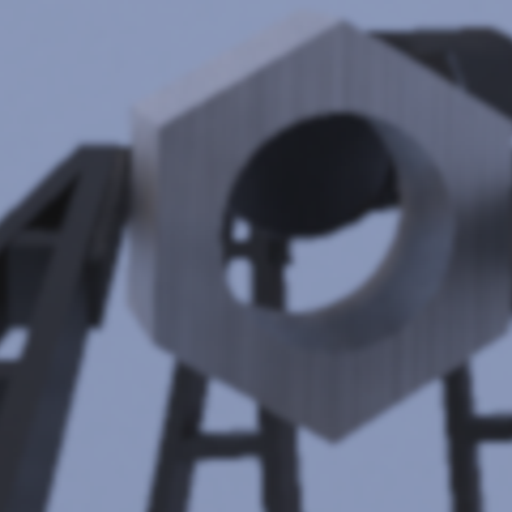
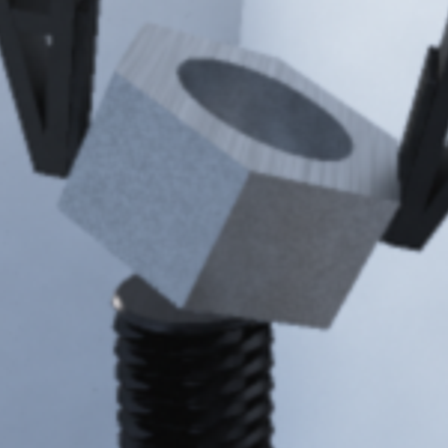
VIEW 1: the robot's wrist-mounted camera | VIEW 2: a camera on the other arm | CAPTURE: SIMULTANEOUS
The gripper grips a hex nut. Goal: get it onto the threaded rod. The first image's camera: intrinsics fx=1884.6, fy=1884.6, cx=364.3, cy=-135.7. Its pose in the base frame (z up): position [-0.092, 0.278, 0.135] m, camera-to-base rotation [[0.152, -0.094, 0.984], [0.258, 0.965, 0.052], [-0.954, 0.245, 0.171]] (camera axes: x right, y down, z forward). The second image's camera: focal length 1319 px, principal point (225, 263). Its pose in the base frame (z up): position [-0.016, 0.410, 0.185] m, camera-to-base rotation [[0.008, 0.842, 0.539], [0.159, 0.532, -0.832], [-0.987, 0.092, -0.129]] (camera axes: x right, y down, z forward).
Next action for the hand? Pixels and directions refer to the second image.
Swing the hex nut's rear end 24.3° left and 6.5° farther from the camera, pivoting on its leading end. Move the hex nut 1 mm left and 4 mm farther from the camera. Then slide it straight on.
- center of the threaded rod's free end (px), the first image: (295, 146)
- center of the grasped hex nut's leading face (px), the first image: (295, 201)
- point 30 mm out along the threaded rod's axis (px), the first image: (200, 177)
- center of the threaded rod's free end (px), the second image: (192, 290)
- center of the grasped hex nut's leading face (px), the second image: (203, 236)
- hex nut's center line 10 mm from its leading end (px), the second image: (248, 142)
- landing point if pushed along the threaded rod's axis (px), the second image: (204, 307)
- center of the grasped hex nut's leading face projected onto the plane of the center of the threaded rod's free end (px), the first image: (313, 193)
